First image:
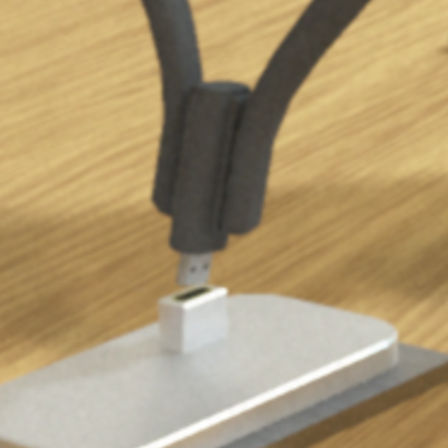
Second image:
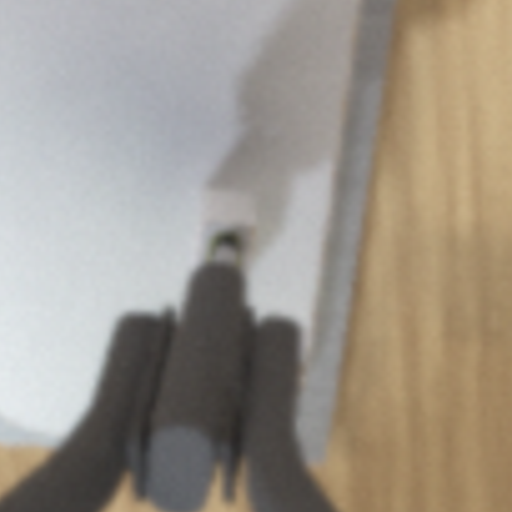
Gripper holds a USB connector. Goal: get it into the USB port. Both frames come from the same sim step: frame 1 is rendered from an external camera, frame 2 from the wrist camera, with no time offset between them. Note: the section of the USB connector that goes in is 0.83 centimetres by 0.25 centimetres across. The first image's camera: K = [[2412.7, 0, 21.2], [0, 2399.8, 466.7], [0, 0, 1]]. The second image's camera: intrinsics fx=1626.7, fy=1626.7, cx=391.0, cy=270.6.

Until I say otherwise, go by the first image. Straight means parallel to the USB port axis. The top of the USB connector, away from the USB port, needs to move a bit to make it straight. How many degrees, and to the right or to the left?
11° to the left
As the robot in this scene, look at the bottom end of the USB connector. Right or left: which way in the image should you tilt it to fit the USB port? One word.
right
